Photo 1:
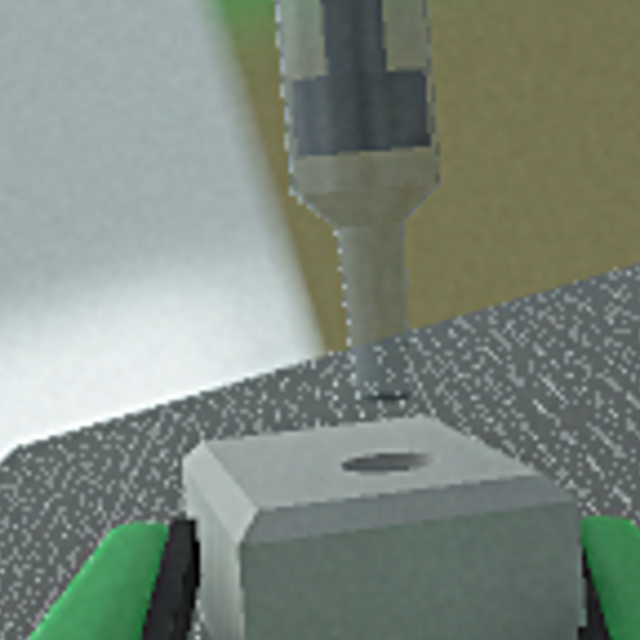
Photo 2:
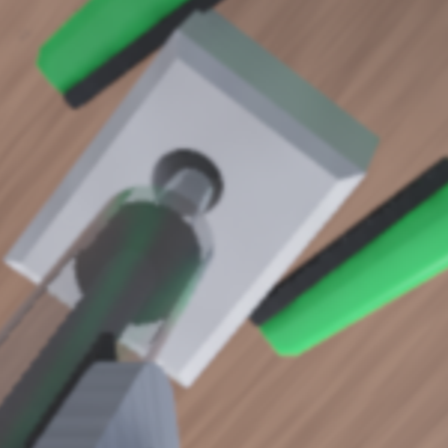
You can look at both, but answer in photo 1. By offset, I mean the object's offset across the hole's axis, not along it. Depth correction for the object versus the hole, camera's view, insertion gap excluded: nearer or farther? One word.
farther
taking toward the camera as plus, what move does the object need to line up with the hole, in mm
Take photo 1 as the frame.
-2.4 mm
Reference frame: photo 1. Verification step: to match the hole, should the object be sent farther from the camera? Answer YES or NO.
YES
